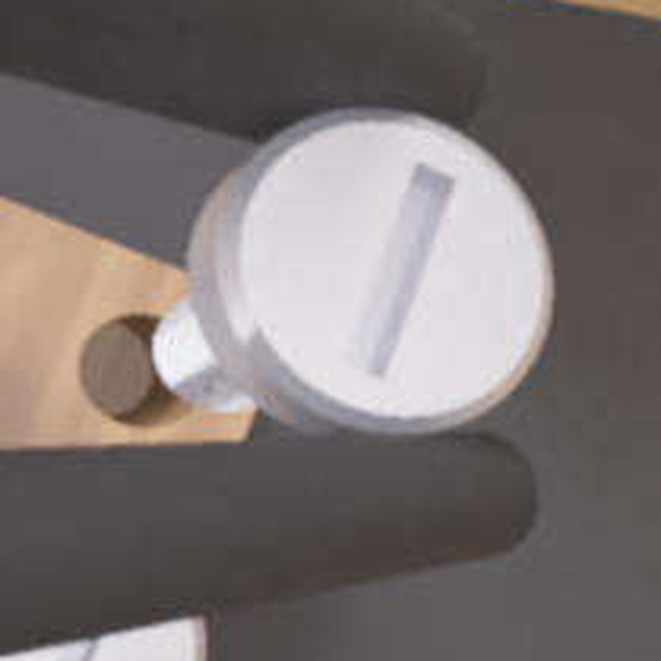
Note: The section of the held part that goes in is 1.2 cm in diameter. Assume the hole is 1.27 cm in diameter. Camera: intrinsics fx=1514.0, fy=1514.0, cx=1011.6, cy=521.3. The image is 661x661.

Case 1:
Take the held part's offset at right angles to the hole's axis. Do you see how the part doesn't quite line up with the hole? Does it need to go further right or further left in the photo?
It needs to go further left.
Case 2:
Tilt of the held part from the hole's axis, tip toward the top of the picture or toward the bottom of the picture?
down
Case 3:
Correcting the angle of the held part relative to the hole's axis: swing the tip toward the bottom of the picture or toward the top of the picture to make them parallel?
up
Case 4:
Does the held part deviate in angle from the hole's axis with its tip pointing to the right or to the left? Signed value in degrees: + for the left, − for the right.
0
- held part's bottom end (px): (220, 352)
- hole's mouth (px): (144, 371)
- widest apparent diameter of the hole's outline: 131 px
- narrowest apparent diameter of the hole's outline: 114 px
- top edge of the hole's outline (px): (140, 313)
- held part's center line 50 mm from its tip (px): (371, 283)
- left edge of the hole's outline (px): (77, 371)
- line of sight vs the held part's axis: 13 degrees
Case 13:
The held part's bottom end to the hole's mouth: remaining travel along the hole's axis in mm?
Can't tell exactly from nearly end-on: about 21 to 42 mm. A look from the side would help.
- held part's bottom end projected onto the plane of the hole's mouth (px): (169, 352)
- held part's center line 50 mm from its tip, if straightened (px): (376, 354)
